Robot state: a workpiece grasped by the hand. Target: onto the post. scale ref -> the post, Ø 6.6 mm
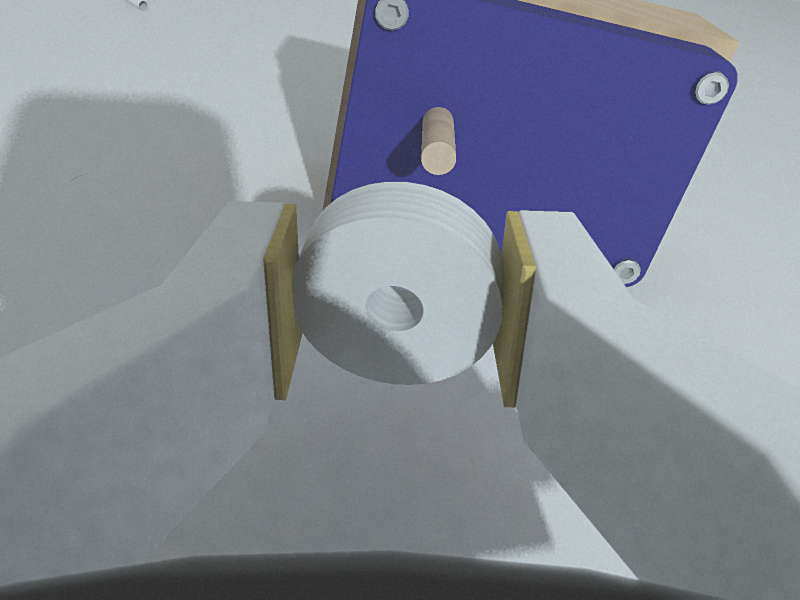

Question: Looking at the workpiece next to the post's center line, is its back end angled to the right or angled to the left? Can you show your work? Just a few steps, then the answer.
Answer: Leading end at (402, 268)
10 mm back along its center line: (393, 314)
If it were straight, that would be at (400, 309)
The difference has a component of 6.8 px to the left
At about 7.83 px/mm, that's 6.8 / 7.83 = 0.9 mm
Its back end leans asin(0.9 / 10) = 5° that way, so its leading end points to the right
Answer: left

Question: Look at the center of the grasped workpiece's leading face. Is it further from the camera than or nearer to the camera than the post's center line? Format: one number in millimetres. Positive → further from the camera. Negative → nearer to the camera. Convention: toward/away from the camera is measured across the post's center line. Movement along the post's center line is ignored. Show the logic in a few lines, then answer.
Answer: Leading end at (402, 268), post at (438, 158)
Gap along the axis ≈ 42.1 mm
Pushed straight on, it lands at (410, 154)
Its miss has a component of 3.6 px nearer to the camera
Scale that way ≈ 4.99 px/mm
Offset = 3.6 / 4.99 = 0.7 mm
Answer: -0.7

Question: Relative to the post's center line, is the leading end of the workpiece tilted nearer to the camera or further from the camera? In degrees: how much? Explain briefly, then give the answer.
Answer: If it were straight, the workpiece would be seen about 31° from end-on
It's seen about 37° from end-on
Its back end leans 37 - 31 = 6° further from the camera, so its leading end points nearer to the camera
Answer: nearer, 6°
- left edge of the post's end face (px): (421, 158)
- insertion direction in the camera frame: [0.04, -0.55, 0.83]
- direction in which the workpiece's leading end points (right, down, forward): [0.13, -0.62, 0.77]
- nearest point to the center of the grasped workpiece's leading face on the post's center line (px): (440, 273)
